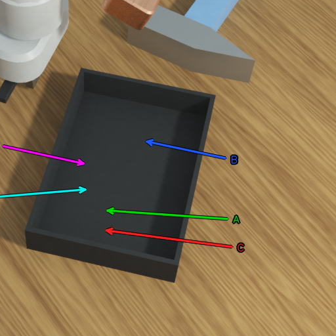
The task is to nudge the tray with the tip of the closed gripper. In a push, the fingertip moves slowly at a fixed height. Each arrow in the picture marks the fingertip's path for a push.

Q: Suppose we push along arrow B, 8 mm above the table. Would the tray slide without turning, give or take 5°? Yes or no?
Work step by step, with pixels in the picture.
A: The push goes from (225, 158) to (147, 141).
In the picture, it goes mostly left.
The center of mass is at (124, 172).
The push's line passes above the center of mass.
Pushing left, above the center of mass, turns it counterclockwise.
Answer: No
